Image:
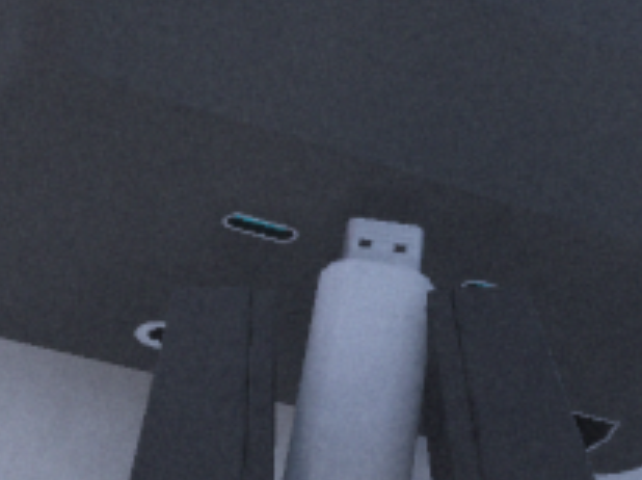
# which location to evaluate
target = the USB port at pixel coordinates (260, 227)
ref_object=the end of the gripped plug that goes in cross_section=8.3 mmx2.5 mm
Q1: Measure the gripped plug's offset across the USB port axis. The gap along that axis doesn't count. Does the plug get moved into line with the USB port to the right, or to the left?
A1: left
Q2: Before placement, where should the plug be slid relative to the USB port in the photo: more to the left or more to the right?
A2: It should be slid more to the left.
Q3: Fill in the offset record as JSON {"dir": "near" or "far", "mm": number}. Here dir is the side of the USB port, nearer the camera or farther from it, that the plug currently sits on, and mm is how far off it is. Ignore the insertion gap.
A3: {"dir": "near", "mm": 16.7}
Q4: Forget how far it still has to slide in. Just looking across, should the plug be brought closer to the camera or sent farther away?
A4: farther away
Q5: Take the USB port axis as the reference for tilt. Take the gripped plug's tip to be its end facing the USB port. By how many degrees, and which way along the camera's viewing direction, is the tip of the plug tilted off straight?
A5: 3° away from the camera
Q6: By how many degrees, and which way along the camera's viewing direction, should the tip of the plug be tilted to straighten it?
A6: 3° toward the camera
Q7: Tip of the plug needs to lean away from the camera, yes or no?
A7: No
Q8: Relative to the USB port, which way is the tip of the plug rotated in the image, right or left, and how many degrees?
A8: Right, 7 degrees
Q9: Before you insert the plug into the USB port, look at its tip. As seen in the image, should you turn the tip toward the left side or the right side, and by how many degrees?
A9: The left side, 7 degrees
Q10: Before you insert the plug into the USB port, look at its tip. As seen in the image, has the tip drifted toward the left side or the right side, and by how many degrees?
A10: The right side, 7 degrees
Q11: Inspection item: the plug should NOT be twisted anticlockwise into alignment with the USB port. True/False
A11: True
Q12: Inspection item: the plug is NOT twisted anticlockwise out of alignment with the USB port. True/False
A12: False
